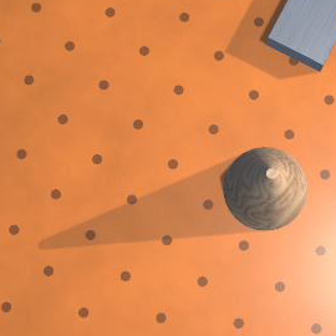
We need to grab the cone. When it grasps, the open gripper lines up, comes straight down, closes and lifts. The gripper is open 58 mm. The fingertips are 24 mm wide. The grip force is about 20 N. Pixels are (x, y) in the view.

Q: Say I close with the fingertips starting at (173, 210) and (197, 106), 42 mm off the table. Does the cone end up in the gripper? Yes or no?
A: No
